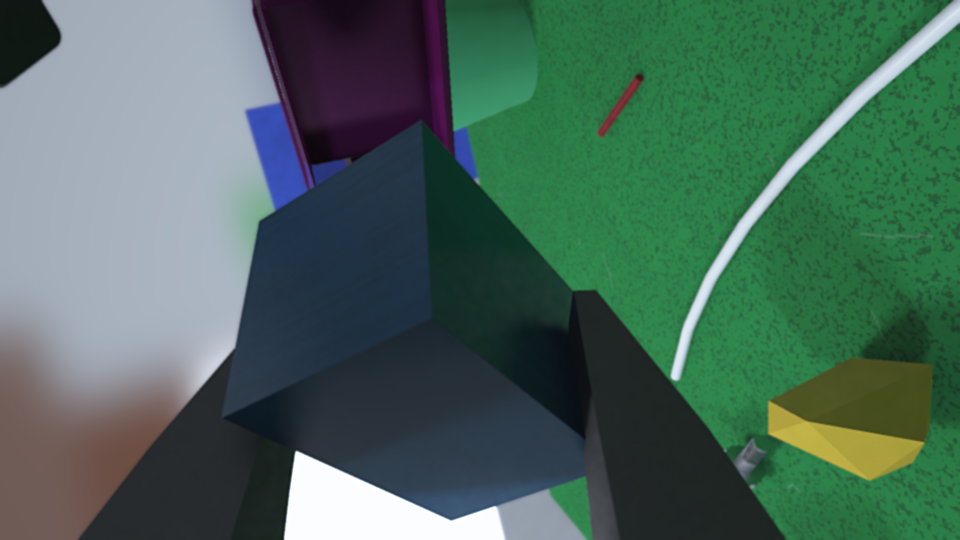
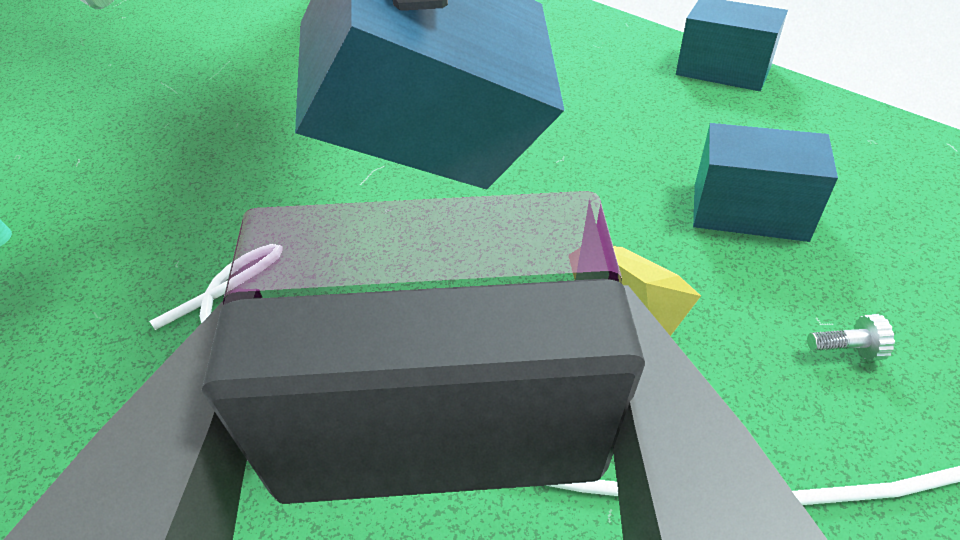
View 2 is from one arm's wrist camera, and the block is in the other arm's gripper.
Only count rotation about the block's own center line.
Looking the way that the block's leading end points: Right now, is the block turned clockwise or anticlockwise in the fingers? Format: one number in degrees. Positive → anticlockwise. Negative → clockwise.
31
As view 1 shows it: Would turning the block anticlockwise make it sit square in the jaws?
No
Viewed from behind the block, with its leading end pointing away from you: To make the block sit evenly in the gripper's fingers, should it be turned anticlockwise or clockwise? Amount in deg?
Clockwise, 31°
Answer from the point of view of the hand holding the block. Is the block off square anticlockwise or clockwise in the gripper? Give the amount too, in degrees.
Anticlockwise, 31°
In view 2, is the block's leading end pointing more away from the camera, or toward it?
Toward
